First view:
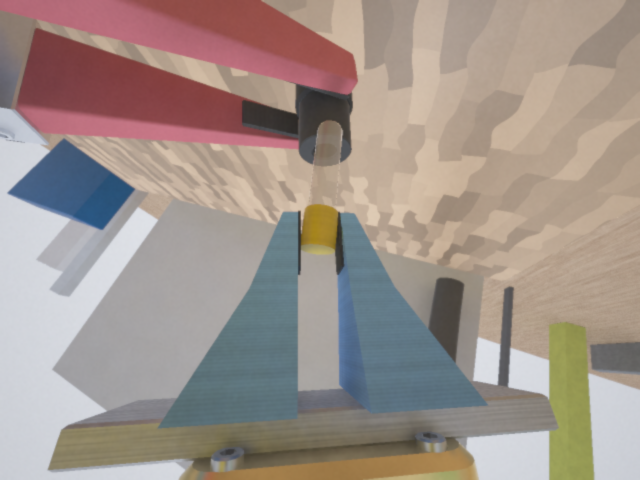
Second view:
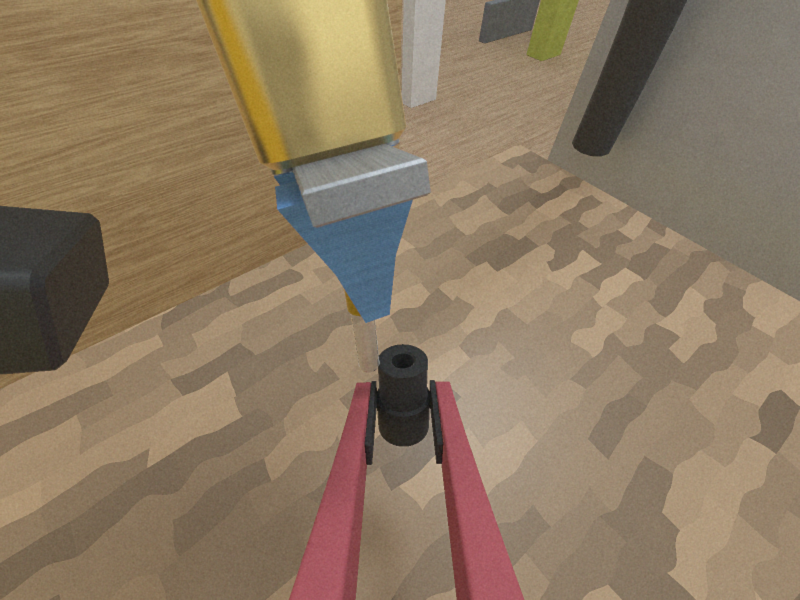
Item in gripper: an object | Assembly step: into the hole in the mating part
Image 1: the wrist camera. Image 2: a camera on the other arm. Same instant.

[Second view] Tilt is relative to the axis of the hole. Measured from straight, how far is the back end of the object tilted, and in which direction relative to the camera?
7.7°, toward the camera
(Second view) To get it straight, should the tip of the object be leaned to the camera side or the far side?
Lean it 7.7° to the camera side.
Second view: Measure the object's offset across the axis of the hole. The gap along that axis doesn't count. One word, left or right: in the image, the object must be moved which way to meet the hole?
right
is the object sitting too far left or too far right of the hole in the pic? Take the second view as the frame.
too far left
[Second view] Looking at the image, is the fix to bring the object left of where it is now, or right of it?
The fix is to bring it right.
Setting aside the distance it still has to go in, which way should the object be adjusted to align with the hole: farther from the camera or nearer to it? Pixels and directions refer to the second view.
Farther
